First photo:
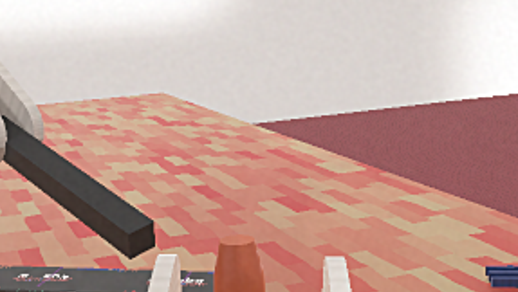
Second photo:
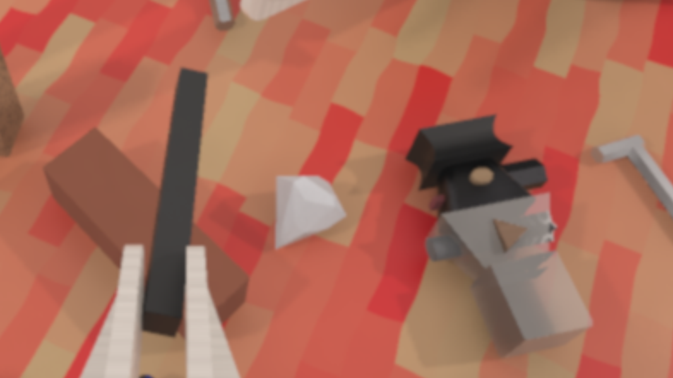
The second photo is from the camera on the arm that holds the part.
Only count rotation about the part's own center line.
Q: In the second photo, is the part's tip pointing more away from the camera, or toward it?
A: away

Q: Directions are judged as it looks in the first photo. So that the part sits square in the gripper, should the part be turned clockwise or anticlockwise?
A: clockwise
